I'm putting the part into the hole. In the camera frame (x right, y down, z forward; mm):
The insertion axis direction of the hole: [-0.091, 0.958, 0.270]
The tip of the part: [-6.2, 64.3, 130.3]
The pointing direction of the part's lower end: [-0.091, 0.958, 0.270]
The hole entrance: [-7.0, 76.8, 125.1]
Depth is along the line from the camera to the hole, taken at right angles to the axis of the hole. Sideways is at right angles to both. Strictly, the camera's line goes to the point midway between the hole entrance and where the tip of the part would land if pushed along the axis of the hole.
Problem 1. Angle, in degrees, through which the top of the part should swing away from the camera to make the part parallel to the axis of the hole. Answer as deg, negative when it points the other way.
0.0

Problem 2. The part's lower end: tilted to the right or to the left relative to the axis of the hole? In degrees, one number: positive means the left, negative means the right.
0.0

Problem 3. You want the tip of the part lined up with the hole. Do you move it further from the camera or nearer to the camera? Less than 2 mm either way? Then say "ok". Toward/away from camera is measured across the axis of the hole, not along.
Nearer
